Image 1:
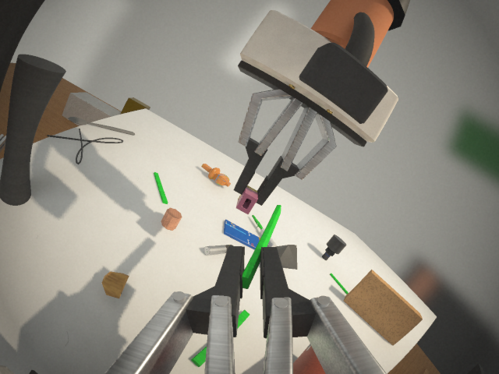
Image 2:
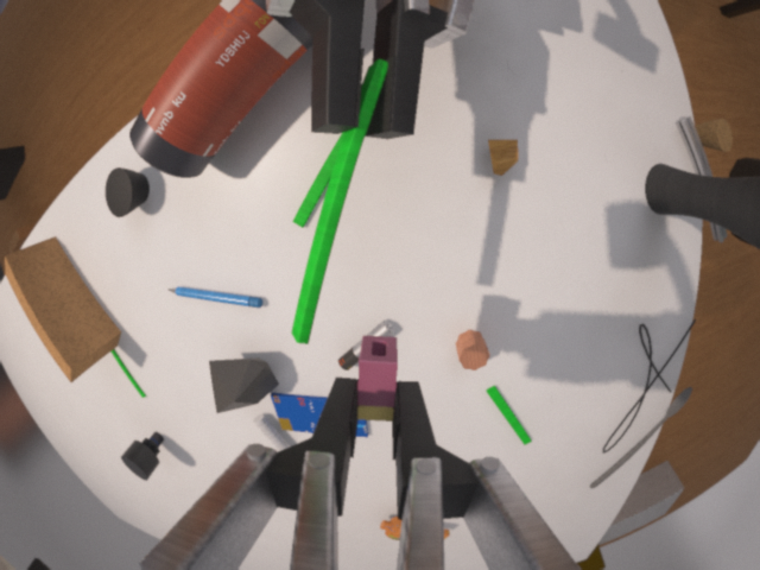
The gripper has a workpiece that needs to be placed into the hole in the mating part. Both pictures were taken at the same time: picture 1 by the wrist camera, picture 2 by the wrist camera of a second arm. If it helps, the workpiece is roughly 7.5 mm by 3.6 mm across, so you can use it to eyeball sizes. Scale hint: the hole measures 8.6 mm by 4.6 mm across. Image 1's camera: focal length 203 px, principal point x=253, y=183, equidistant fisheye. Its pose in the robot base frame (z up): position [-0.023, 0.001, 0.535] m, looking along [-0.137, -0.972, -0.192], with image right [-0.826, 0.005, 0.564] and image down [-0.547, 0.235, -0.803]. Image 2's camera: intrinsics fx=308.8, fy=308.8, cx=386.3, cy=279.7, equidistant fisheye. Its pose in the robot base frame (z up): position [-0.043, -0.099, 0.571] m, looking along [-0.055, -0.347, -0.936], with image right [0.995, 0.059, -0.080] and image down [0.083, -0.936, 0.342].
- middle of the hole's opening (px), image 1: x=246, y=203
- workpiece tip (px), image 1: x=278, y=209
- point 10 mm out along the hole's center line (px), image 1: x=246, y=208
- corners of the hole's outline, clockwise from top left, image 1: x=246, y=198, x=251, y=200, x=246, y=209, x=241, y=206
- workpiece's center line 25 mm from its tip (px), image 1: x=271, y=224
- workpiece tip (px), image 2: x=299, y=338
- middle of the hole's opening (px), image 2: x=379, y=347
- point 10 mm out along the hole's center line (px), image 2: x=380, y=320
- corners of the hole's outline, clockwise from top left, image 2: x=372, y=340, x=386, y=341, x=386, y=355, x=371, y=355
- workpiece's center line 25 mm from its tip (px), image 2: x=320, y=250
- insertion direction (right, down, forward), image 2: [-0.06, 0.94, 0.34]
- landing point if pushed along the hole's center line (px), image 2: x=301, y=362
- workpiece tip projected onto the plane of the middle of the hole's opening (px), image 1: x=277, y=205
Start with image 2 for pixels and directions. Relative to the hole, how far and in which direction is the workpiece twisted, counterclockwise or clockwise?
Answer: It's twisted 29° counterclockwise.
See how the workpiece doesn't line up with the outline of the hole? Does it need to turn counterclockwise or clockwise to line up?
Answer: clockwise
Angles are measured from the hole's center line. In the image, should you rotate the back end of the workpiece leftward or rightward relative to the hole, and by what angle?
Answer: Leftward, 14°
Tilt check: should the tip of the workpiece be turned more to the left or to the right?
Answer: right
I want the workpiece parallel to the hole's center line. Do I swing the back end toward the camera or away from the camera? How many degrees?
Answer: 11° toward
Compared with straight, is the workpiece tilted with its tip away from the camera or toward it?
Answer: It's tilted with its tip toward the camera.
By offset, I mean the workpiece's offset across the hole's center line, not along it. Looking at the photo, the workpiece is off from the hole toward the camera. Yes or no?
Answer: Yes
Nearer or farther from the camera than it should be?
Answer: nearer
